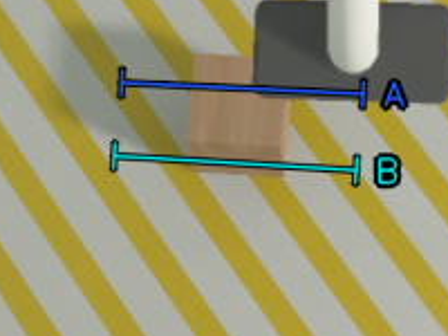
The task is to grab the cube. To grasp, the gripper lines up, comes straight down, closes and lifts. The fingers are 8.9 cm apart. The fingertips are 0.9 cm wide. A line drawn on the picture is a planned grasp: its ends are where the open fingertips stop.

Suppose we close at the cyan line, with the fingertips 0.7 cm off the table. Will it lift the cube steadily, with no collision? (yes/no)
yes
